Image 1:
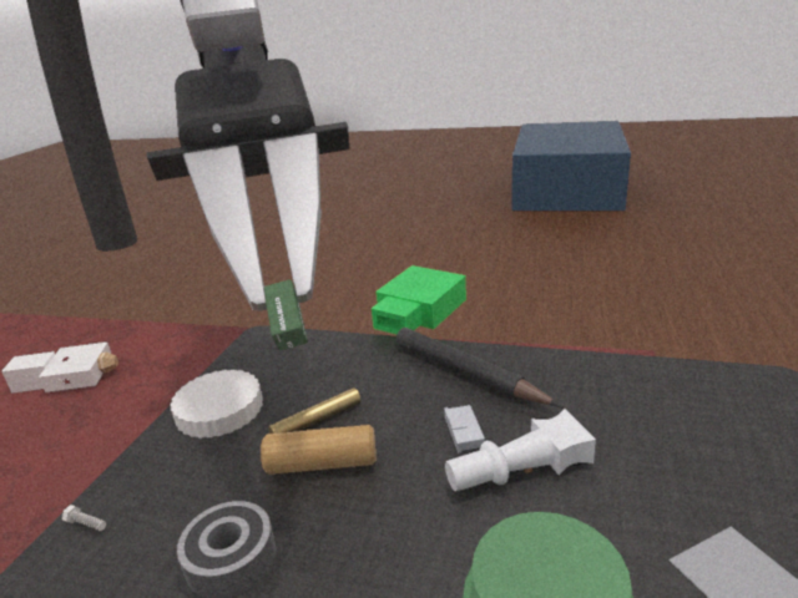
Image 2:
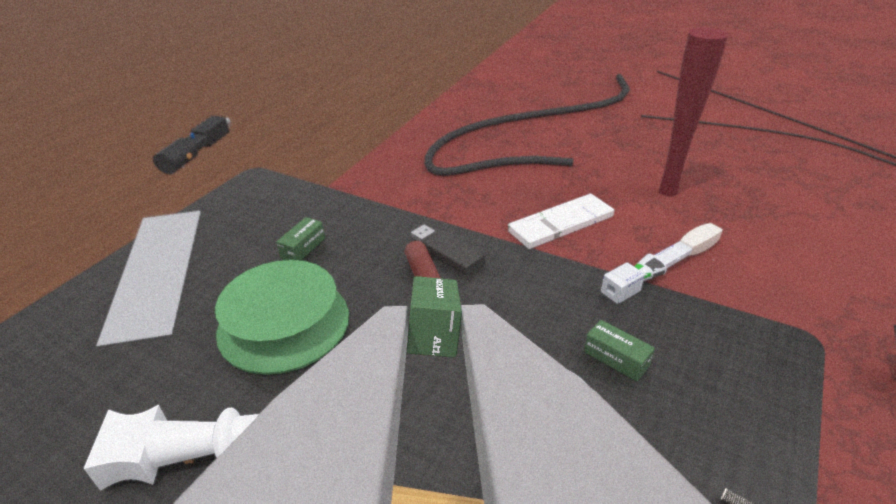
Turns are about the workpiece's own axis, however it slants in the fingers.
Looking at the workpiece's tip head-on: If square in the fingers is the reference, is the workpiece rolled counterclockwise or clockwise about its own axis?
Counterclockwise
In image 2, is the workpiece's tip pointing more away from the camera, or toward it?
Away
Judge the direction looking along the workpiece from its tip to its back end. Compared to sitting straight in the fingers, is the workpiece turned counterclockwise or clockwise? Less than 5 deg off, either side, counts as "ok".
Counterclockwise
